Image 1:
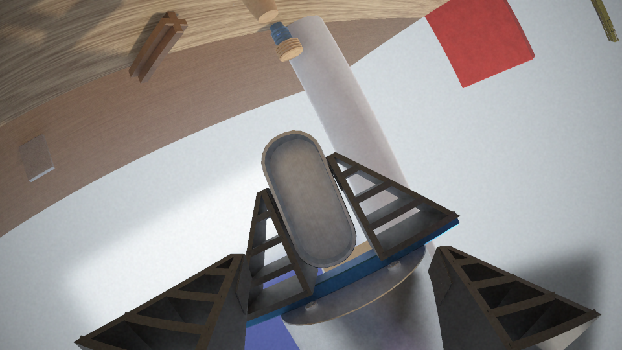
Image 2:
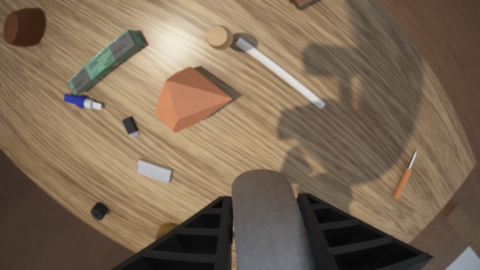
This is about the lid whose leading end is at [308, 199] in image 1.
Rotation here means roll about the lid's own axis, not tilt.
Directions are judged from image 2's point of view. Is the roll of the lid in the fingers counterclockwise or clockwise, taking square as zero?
Counterclockwise
